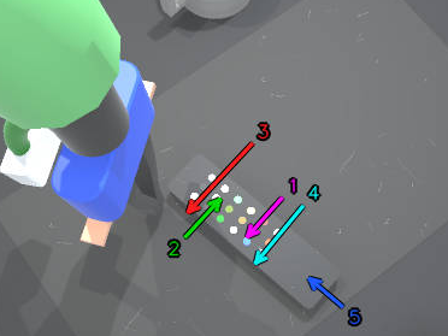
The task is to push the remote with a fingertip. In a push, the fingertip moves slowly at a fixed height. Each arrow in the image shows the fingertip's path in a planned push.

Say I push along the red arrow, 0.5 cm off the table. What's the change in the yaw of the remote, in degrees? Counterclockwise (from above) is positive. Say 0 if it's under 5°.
31
